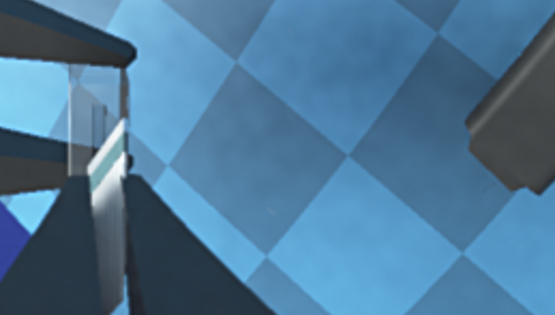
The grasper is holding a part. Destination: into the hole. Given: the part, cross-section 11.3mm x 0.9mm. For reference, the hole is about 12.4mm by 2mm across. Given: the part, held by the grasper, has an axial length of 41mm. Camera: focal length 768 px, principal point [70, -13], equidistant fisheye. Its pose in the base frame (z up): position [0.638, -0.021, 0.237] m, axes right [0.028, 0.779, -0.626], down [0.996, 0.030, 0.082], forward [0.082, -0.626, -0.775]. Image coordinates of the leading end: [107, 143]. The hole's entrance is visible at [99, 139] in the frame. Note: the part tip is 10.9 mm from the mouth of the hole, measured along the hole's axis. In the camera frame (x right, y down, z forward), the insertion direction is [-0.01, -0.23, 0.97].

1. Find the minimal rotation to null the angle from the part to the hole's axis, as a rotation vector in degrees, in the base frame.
[-5, -5, 5]
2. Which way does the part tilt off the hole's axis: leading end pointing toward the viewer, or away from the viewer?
toward
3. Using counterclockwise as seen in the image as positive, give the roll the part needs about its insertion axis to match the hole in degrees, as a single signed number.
30
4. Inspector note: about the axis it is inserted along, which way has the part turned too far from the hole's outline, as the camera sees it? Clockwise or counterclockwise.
clockwise
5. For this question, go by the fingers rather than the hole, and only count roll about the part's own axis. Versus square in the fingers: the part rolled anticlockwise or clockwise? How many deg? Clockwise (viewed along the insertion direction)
clockwise, 30°
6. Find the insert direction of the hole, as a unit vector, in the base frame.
[-0.15, -0.63, -0.76]
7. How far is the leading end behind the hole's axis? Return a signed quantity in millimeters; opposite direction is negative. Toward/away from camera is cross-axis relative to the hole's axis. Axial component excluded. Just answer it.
-4.1
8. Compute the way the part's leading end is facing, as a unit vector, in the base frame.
[-0.28, -0.54, -0.80]
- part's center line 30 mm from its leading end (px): [100, 266]
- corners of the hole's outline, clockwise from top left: [94, 107], [105, 107], [104, 170], [93, 170]
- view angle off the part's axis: 33°
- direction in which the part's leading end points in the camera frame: [0.07, -0.36, 0.93]
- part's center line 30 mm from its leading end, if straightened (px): [121, 241]
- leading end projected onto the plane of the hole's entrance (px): [104, 117]
